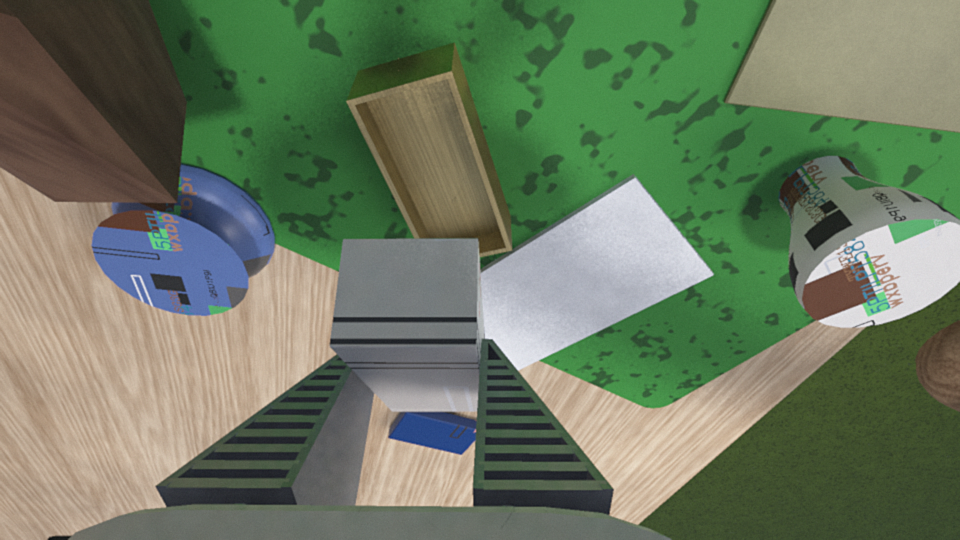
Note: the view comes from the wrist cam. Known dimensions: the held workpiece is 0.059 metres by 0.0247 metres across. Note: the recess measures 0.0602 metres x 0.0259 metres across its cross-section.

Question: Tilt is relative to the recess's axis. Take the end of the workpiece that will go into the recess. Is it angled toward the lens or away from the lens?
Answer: Toward the lens
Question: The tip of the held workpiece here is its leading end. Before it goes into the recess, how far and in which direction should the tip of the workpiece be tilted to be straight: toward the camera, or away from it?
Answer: 20.9° away from the camera
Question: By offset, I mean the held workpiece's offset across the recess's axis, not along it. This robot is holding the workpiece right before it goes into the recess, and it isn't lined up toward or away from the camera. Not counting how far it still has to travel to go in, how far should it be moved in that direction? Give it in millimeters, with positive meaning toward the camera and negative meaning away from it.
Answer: -2.0 mm
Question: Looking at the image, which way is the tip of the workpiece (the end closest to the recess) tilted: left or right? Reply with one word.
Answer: left
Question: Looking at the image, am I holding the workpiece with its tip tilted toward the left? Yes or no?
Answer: Yes
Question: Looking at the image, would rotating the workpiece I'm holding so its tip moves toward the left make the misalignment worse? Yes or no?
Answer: Yes
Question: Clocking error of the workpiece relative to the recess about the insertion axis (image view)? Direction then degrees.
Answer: CW 14.8 deg
